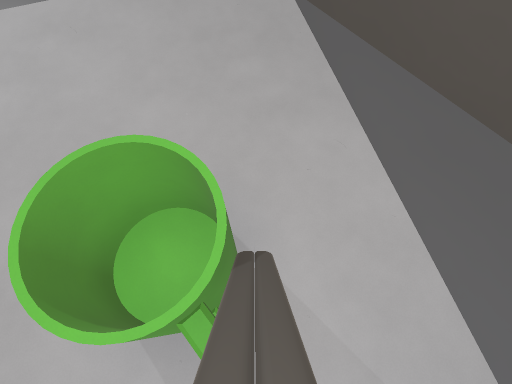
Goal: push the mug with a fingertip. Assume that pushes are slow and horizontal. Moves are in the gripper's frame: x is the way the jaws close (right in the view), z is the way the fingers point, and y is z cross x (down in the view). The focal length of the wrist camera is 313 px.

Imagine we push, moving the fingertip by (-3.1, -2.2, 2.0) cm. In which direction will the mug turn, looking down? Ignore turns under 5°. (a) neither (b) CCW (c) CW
b
